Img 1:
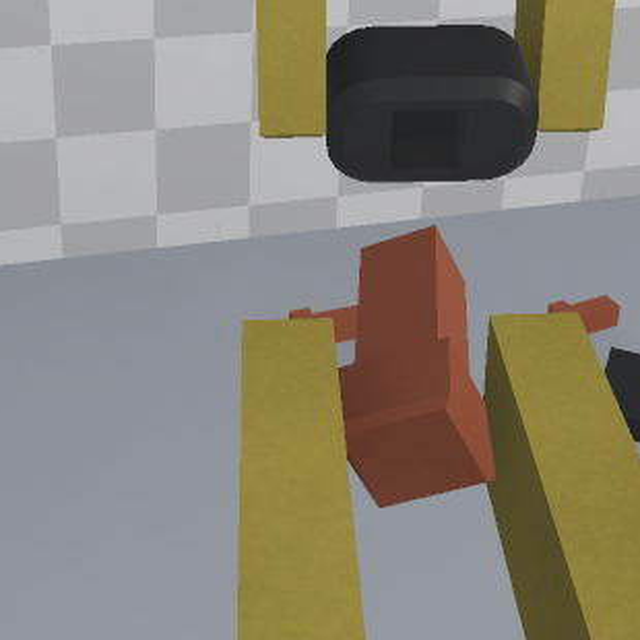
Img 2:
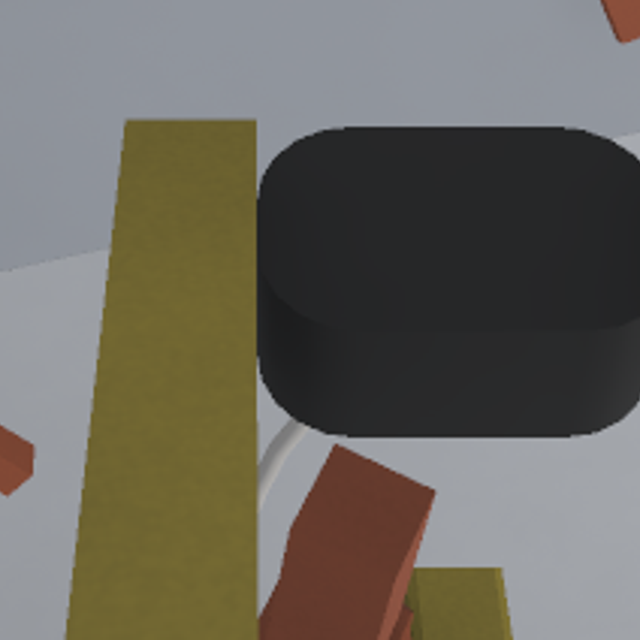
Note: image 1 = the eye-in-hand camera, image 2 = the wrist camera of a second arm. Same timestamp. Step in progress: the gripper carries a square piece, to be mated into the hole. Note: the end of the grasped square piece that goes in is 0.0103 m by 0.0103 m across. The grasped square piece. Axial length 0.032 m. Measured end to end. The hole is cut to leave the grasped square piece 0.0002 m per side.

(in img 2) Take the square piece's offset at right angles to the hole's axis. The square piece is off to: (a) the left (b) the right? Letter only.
a
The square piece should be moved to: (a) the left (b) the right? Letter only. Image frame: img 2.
b
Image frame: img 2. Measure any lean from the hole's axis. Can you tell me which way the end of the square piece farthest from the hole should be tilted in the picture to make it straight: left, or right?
Right
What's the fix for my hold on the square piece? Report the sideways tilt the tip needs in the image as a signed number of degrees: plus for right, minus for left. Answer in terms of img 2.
-6°
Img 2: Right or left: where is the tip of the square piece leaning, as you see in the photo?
right
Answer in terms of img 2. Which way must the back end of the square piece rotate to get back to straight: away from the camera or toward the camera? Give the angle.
Away from the camera, 4°
